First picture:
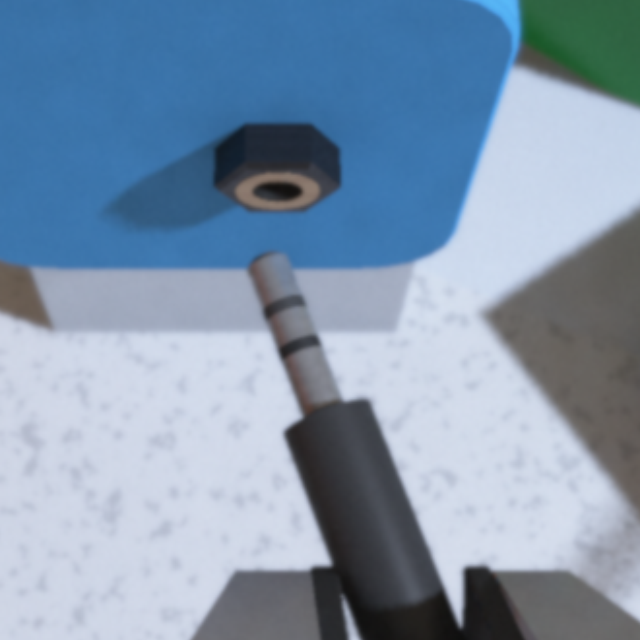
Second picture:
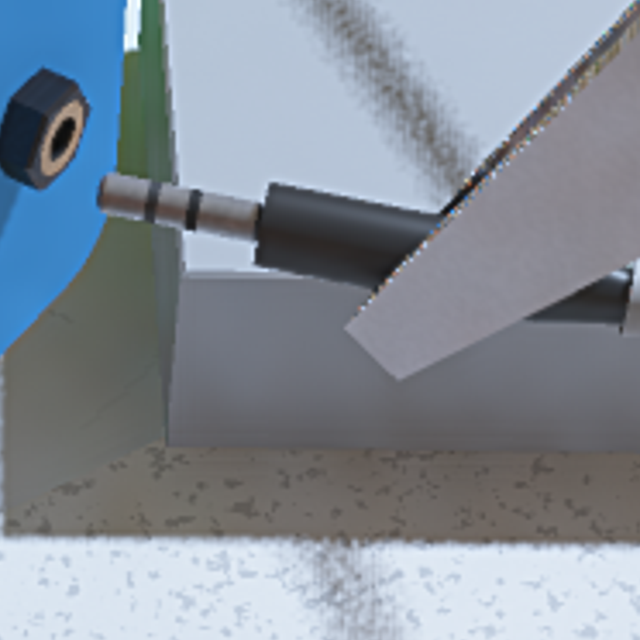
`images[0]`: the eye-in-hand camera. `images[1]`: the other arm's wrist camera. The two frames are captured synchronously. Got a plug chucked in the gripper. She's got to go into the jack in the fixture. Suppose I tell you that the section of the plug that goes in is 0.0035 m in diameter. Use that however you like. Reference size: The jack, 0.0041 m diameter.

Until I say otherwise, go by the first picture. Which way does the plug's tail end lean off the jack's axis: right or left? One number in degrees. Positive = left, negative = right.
-20

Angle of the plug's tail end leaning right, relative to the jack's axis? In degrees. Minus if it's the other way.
20

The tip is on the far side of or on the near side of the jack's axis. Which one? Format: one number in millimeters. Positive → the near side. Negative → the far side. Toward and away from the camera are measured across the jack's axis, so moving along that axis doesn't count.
-2.9
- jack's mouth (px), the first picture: (277, 191)
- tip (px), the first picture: (264, 258)
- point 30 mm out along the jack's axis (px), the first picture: (280, 572)
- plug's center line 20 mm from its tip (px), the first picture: (354, 491)
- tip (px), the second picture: (99, 191)
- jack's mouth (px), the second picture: (61, 138)
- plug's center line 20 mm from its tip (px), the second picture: (333, 238)
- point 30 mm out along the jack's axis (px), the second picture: (375, 278)
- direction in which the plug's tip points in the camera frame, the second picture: [-0.96, -0.19, 0.18]
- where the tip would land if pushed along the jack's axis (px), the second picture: (54, 170)
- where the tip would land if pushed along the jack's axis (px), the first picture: (264, 206)
